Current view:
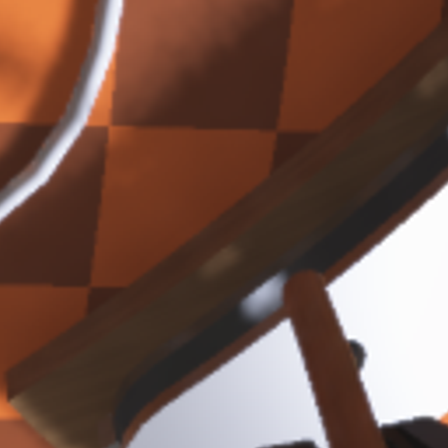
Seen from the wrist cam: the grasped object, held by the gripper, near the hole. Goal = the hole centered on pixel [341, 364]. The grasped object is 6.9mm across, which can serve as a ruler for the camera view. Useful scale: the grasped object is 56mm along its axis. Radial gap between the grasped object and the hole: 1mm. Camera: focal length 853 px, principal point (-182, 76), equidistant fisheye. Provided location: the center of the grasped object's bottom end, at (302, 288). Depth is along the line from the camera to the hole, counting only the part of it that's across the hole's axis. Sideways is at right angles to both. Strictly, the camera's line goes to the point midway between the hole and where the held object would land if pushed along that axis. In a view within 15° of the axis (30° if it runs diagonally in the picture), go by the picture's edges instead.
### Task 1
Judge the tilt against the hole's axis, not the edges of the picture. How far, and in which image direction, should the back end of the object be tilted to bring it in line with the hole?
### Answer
9.7° to the right

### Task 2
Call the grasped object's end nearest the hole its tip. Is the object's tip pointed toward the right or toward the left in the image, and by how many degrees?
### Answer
Toward the right, 9.7°

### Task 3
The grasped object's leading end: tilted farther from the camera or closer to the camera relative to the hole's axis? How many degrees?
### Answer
closer, 6.1°

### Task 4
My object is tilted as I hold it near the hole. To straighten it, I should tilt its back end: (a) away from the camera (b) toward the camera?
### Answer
b

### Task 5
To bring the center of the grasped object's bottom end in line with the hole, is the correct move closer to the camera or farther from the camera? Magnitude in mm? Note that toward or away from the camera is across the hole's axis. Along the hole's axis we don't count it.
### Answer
farther, 20.4 mm
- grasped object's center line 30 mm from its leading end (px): (356, 445)
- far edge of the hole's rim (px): (351, 379)
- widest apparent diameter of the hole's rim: 55 px
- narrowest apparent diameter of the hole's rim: 38 px
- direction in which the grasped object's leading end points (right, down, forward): [0.20, -0.45, 0.87]
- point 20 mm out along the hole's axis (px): (388, 440)
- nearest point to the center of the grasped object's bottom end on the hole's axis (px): (347, 375)
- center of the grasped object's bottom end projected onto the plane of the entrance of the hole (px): (295, 278)
